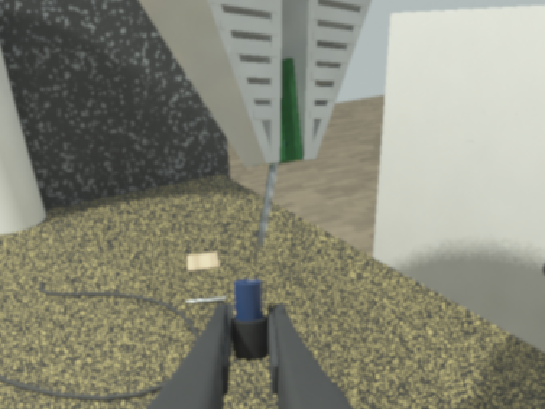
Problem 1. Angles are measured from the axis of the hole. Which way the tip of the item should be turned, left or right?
It should be turned to the right.
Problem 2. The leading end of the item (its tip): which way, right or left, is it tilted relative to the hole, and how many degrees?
Left, 13°
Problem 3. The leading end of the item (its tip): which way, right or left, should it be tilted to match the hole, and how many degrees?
Right, 13°
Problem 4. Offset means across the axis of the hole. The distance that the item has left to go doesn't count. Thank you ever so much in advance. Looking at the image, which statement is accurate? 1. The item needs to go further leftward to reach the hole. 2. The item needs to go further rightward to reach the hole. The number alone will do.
1
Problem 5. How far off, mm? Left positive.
-3.9 mm
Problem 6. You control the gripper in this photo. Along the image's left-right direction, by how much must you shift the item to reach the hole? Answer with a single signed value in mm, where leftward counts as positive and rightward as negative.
+3.9 mm
